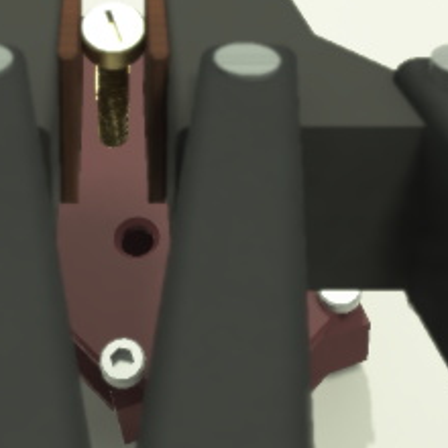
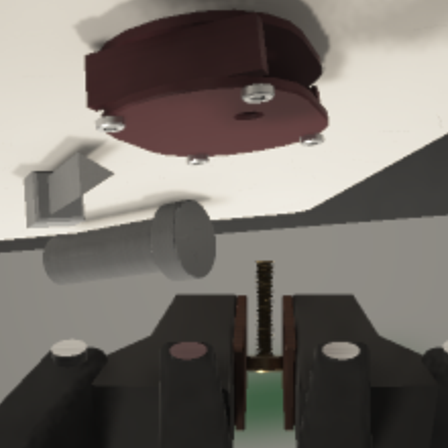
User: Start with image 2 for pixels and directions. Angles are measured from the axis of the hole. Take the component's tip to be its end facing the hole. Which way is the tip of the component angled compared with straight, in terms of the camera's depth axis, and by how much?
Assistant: Away from the camera, 2°
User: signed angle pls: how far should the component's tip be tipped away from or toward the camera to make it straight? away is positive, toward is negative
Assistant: -2°
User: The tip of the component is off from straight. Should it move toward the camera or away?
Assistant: toward
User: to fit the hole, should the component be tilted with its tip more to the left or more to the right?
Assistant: left
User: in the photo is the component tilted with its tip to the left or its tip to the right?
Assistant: right
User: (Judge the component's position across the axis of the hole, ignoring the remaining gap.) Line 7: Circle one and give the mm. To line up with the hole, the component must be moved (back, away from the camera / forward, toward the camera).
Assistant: Back, away from the camera, 2.8 mm
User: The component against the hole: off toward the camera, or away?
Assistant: toward the camera
